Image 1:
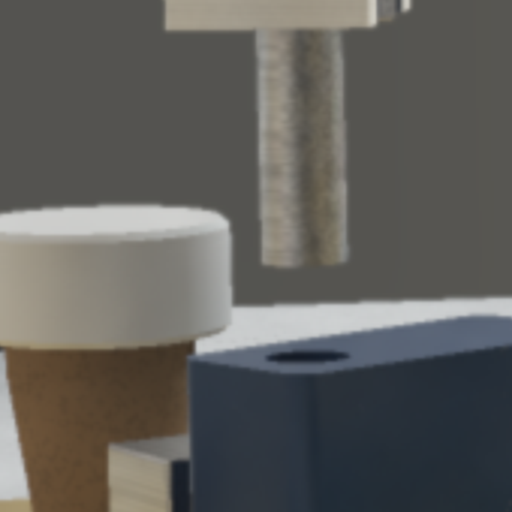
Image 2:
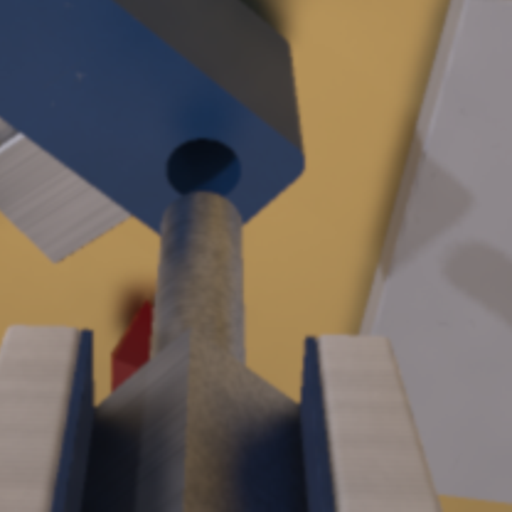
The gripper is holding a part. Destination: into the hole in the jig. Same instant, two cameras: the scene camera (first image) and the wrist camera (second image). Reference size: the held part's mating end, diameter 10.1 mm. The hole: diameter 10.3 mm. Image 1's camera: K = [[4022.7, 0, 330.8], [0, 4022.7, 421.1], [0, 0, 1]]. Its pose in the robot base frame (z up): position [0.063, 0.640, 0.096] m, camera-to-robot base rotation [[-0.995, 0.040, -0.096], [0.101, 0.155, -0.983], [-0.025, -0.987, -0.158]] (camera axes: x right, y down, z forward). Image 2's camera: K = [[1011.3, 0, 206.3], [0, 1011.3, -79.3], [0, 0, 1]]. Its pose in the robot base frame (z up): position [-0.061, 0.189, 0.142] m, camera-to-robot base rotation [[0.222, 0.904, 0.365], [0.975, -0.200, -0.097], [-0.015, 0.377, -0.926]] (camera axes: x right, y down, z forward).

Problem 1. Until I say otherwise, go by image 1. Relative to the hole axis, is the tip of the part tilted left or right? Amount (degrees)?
0°
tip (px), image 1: (304, 261)
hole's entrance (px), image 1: (307, 356)
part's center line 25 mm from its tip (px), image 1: (299, 49)
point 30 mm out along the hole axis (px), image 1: (300, 104)
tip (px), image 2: (201, 225)
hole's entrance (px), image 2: (203, 170)
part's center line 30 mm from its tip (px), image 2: (196, 427)
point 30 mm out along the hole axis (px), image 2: (198, 338)
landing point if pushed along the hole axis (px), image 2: (203, 170)
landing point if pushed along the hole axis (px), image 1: (307, 356)
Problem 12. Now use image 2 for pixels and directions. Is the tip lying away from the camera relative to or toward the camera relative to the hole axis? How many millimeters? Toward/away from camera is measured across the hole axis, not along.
0.0 mm
